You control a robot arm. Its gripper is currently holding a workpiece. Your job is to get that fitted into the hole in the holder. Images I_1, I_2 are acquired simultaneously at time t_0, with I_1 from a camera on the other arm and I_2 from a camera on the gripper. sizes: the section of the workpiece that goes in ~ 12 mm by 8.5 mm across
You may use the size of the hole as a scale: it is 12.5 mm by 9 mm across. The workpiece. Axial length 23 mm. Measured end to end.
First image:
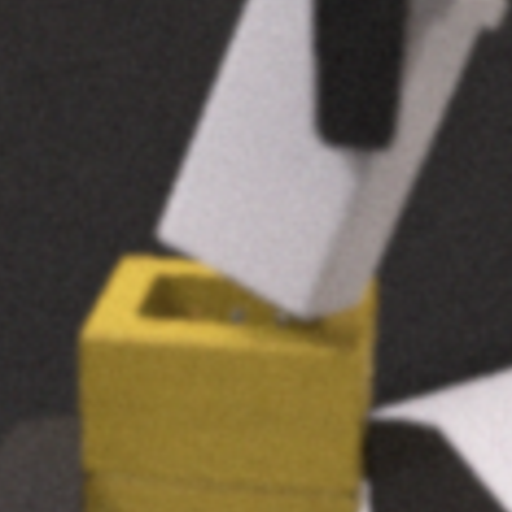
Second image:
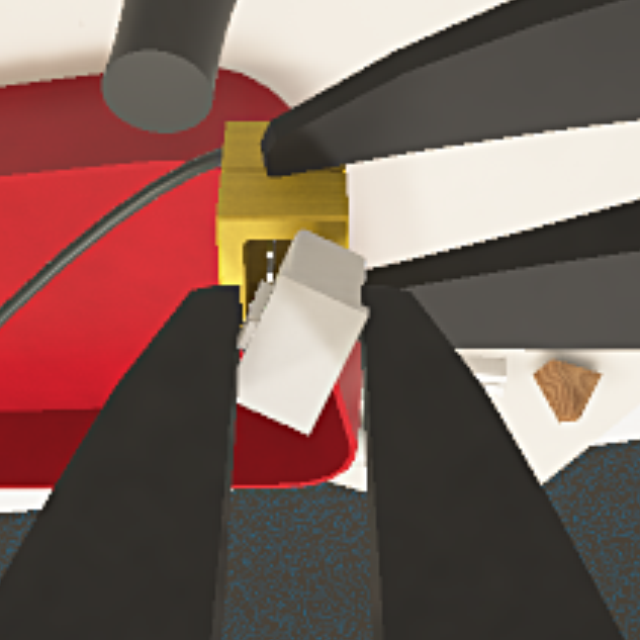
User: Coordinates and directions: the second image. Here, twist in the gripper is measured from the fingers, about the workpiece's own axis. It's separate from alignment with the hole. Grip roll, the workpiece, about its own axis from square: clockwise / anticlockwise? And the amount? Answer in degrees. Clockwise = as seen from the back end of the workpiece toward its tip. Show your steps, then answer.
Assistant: Across its tip, its midline runs from x=277, y=273 to x=346, y=305
Square in the fingers, that would run from x=274, y=288 to x=350, y=290
So it's rolled about 24° clockwise
Answer: Clockwise, 24 deg
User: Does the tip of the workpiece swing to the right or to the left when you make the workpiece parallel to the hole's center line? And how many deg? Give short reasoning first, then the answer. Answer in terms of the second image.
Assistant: Tip at x=312, y=289
20 mm back along its center line: x=297, y=347
If it were straight, that would be at x=313, y=406
The difference has a component of 16.6 px to the left
At about 10.19 px/mm, that's 16.6 / 10.19 = 1.6 mm
Its back end leans asin(1.6 / 20) = 5° that way, so its tip points to the right
Answer: Left, 5 deg
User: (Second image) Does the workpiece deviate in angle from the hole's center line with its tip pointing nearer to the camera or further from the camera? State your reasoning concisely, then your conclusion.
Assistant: If it were straight, the workpiece would be seen about 35° from end-on
It's seen about 17° from end-on
Its back end leans 35 - 17 = 18° nearer to the camera, so its tip points further from the camera
Answer: Further
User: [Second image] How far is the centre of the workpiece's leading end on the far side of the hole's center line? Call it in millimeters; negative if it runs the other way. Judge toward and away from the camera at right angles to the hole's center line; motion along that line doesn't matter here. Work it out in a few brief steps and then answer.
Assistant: The second image: tip at x=312, y=289, hole at x=283, y=284
The first image: tip at x=258, y=272, hole at x=236, y=300
Let g be the gap along the axis, d the offset away from the second image's camera, and s the offset to the right in the second image
s ≈ 3.3 mm
In the second image it looks 0.4 mm out along the axis: 0.58 g + 0.82 d - 0.02 s = 0.4
In the first image it looks 1.9 mm out along the axis: 0.93 g + 0.04 d - 0.36 s = 1.9
Solving: g = 3.4 mm, d = -1.8 mm
Answer: -1.8
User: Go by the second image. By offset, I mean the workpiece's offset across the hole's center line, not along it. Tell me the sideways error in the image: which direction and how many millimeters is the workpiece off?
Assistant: Right, 3.3 mm
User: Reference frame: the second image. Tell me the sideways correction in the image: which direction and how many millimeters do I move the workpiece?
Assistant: Left, 3.3 mm
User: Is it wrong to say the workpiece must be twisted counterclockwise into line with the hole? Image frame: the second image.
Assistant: No
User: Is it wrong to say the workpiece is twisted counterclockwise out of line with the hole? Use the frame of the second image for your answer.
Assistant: Yes
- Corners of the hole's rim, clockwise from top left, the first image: x=155, y=271, x=333, y=283, x=322, y=332, x=132, y=318
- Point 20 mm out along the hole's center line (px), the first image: x=243, y=13
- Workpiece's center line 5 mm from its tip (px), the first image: x=286, y=204
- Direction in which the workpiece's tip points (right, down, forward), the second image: [0.13, -0.32, 0.94]
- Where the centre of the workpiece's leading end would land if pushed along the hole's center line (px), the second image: x=311, y=272
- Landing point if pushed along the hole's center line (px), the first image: x=256, y=320
